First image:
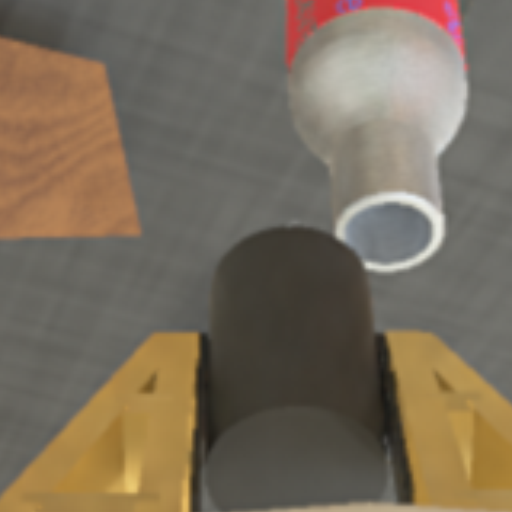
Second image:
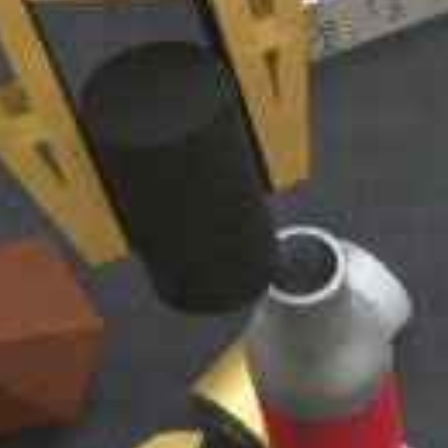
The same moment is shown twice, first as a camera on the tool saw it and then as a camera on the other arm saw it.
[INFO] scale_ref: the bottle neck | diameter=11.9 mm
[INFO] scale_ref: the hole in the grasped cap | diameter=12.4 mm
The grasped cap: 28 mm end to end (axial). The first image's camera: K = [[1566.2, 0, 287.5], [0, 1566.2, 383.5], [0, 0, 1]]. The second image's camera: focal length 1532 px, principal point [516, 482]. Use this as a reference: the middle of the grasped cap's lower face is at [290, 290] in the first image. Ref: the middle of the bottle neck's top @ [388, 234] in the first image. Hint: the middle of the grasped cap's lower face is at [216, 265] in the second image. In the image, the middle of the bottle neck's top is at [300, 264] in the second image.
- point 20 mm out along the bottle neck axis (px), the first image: [400, 379]
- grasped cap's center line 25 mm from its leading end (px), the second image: [162, 113]
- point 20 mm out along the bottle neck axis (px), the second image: [282, 174]
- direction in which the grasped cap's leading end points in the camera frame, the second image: [0.07, 0.55, 0.83]
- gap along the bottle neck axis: 8 mm
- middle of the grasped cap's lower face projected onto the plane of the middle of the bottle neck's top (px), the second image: [225, 298]
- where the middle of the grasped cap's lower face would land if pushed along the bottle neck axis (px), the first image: [289, 235]

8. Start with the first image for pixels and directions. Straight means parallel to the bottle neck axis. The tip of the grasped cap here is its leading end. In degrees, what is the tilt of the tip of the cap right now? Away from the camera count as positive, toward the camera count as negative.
+11°

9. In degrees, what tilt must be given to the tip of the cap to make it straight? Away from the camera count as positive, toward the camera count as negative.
-11°

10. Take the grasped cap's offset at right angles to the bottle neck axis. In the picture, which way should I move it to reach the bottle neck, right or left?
right

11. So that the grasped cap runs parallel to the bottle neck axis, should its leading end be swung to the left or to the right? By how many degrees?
right, 1°

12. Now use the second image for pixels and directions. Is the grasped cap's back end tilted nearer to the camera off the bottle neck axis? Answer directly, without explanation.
no

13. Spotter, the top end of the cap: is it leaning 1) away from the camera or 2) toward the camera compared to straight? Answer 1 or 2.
1

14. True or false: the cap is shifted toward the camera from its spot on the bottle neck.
True

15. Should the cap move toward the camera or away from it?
away

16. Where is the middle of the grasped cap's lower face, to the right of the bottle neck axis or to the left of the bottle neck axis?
left

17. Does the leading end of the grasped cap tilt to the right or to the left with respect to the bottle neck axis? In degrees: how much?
right, 3°
